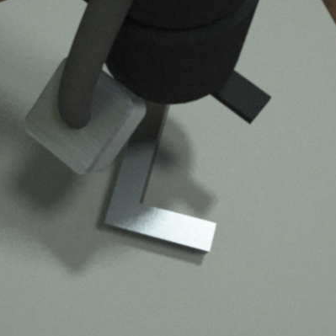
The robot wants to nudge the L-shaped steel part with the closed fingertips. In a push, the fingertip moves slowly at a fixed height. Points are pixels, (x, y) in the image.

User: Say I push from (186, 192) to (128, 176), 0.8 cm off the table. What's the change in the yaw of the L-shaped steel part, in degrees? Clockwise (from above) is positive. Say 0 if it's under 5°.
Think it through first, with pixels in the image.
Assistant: In the image, it goes mostly left.
The center of mass is at (150, 180).
The push's line passes through the center of mass.
Pushing left, through the center of mass, slides it with almost no turn.
Answer: 0
